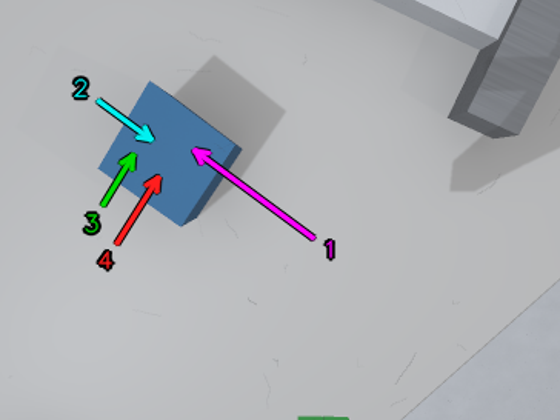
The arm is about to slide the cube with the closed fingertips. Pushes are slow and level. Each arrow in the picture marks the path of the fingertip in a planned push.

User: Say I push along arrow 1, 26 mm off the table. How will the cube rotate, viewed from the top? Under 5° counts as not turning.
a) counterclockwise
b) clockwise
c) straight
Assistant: a

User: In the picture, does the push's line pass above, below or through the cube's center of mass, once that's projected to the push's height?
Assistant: Above it

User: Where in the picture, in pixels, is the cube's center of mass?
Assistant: (176, 158)

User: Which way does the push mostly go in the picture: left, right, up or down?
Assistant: left
